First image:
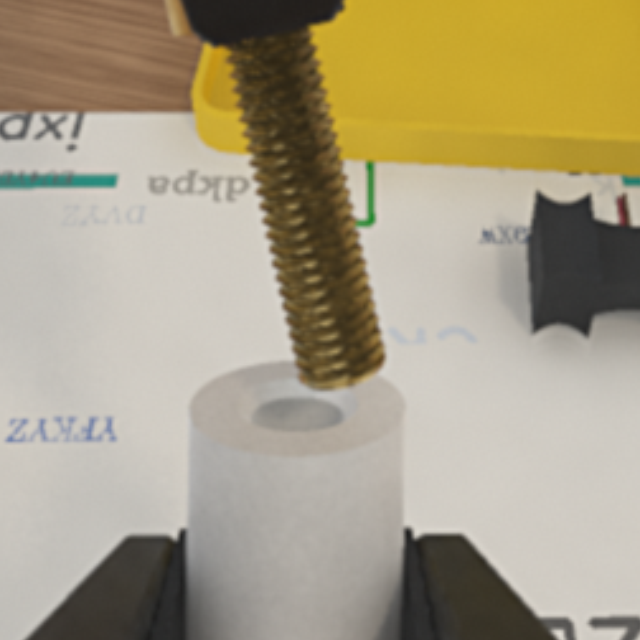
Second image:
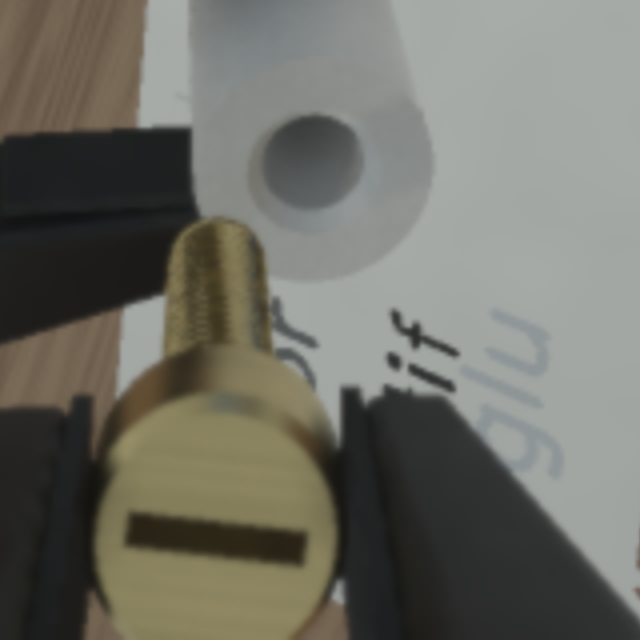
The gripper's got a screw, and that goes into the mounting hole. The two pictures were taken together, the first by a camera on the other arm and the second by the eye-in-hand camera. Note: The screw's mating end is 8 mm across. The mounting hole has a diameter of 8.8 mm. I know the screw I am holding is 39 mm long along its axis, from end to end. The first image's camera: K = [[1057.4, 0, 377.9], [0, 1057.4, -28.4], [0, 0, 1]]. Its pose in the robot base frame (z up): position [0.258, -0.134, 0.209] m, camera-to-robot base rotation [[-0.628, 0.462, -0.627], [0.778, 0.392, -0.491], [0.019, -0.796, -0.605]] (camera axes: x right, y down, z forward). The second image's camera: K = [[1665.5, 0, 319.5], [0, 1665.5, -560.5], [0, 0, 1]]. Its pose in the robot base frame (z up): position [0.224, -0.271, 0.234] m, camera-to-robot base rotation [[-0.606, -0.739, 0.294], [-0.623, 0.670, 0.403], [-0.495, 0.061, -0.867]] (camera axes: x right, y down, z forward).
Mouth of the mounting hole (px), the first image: [298, 403]
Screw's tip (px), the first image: [343, 368]
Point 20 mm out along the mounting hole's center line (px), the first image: [301, 192]
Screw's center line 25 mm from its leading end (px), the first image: [280, 90]
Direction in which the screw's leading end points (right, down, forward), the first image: [0.21, 0.97, 0.09]
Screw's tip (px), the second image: [218, 265]
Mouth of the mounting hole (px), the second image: [314, 171]
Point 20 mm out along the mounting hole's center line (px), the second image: [339, 330]
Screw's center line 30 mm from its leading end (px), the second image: [216, 458]
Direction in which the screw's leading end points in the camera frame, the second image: [-0.06, 0.09, 0.99]
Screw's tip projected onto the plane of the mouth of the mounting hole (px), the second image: [215, 215]
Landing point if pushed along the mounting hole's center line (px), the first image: [342, 444]
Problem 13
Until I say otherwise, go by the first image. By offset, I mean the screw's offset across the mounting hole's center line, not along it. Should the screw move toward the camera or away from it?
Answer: away
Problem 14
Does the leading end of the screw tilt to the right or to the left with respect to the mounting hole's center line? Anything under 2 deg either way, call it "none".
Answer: Right
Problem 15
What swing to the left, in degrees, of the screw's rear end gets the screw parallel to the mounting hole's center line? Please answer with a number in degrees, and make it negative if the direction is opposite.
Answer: -13
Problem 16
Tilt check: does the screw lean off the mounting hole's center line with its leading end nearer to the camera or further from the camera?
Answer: Further
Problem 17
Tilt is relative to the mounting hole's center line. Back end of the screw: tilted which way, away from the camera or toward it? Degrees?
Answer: Toward the camera, 3°
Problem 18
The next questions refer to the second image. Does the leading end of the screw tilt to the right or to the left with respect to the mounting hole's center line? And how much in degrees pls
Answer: Right, 1 deg
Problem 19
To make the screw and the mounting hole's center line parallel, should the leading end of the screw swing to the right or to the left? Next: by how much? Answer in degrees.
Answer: Left, 1 deg
